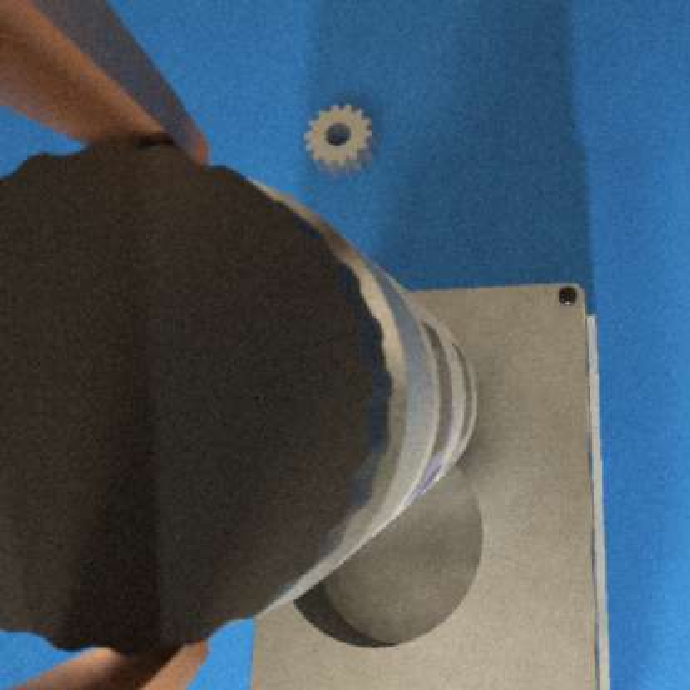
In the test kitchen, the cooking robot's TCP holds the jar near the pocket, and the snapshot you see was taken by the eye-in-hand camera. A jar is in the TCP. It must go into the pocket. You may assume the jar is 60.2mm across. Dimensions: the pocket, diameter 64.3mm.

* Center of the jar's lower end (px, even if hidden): [376, 399]
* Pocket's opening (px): [379, 538]
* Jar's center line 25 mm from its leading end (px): [356, 399]
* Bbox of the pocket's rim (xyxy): [278, 437, 482, 647]
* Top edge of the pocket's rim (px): [385, 436]
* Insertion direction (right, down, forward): [0.10, 0.27, 0.96]
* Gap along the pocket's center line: 20.6 mm
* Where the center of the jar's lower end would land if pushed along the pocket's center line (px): [394, 416]
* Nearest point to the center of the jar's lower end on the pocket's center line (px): [358, 531]
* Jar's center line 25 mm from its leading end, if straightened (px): [348, 373]
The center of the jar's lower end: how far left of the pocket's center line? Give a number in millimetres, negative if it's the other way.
-2.8
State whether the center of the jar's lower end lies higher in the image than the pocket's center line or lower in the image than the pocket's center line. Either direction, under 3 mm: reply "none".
Higher
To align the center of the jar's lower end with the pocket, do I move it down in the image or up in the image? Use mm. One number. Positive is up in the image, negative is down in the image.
-38.7
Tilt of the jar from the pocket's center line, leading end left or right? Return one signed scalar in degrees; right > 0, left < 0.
-6
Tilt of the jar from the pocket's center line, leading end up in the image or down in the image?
Up
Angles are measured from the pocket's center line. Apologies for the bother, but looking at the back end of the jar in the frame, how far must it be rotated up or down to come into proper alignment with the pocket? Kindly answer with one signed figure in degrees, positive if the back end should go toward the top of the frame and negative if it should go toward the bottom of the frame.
+16°
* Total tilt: 17°
